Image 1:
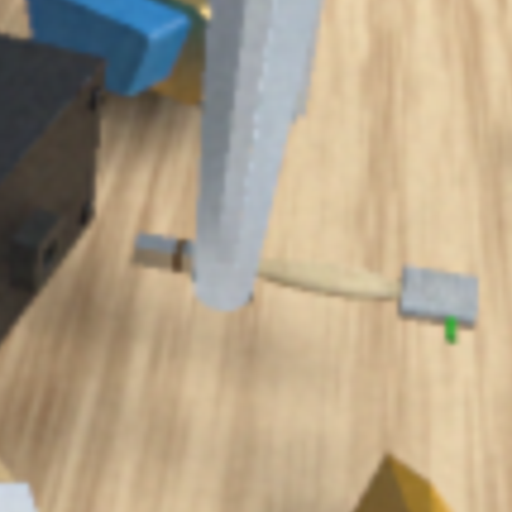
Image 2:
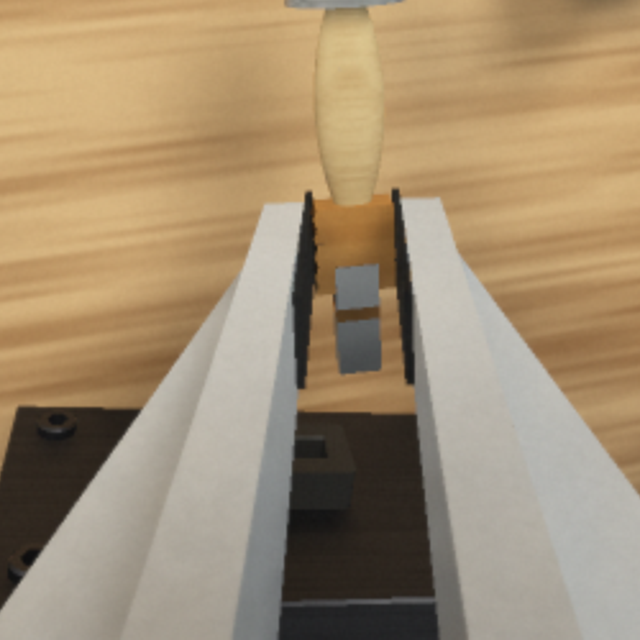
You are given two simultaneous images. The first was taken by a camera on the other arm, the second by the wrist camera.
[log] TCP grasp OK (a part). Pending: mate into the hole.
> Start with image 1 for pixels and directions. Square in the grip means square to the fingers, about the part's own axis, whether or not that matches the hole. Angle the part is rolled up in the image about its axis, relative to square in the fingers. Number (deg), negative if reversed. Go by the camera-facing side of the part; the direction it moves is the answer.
-8
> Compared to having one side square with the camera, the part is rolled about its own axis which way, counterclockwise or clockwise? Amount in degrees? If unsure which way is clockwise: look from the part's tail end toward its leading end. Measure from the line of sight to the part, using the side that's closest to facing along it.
Hard to tell from this view: probably between 32° clockwise and 43° counterclockwise. I'd look again from closer, or from another side.
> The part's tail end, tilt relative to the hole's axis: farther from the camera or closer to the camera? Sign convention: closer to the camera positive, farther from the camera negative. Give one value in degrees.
-8
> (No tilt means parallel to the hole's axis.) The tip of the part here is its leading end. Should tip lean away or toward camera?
away
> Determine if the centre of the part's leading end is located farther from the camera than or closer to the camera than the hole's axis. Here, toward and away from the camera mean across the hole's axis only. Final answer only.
closer
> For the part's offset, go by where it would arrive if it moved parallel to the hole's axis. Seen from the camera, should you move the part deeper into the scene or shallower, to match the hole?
Deeper
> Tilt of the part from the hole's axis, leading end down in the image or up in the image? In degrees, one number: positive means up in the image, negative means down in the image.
-7
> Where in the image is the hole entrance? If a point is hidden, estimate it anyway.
(49, 254)
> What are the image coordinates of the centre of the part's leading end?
(135, 248)
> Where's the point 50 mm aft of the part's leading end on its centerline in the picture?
(456, 300)
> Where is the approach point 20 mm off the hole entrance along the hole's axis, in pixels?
(162, 287)
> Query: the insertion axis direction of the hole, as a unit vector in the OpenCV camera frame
[-0.89, -0.25, 0.37]
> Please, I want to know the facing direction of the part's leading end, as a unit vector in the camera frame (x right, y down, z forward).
[-0.96, -0.15, 0.23]
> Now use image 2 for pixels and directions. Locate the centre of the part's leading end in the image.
(358, 364)
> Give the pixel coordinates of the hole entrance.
(304, 447)
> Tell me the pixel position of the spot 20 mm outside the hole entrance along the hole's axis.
(327, 295)
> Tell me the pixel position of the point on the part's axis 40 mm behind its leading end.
(346, 18)
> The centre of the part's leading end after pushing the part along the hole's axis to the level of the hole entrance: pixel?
(338, 488)
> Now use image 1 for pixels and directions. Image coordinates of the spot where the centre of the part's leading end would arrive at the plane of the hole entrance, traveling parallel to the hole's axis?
(46, 223)
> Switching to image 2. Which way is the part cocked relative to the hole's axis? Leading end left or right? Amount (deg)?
right, 10°
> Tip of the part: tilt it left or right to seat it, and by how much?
Left by 10°
